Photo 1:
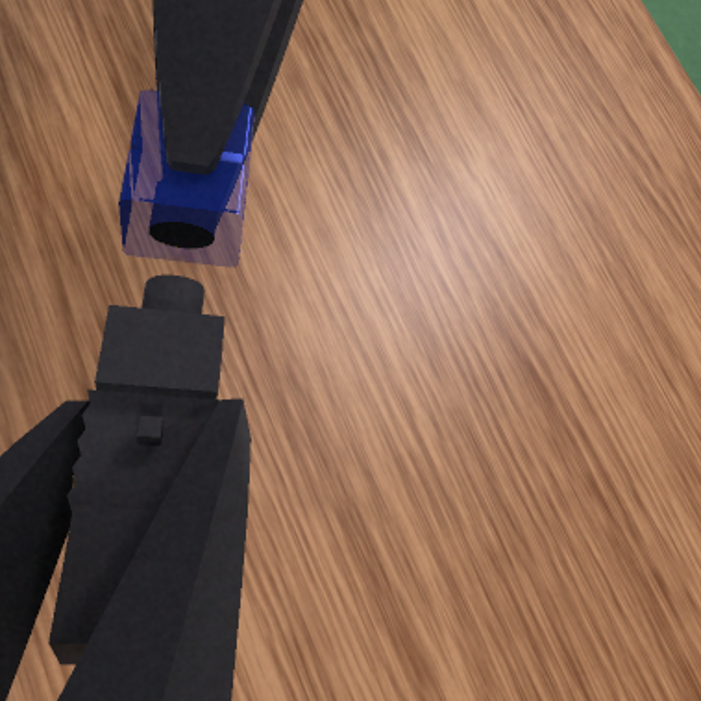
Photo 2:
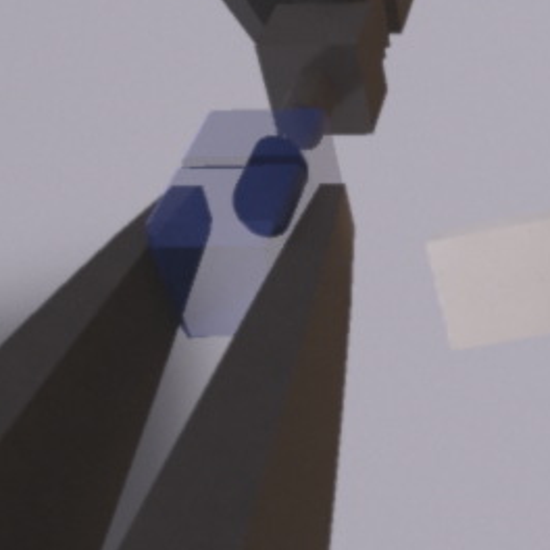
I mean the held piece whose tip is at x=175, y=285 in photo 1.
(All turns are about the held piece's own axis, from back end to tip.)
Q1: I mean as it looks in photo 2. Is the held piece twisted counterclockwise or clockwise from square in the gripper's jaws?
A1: counterclockwise

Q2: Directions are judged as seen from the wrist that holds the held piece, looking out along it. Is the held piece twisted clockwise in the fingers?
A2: yes

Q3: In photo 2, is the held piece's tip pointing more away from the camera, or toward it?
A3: toward
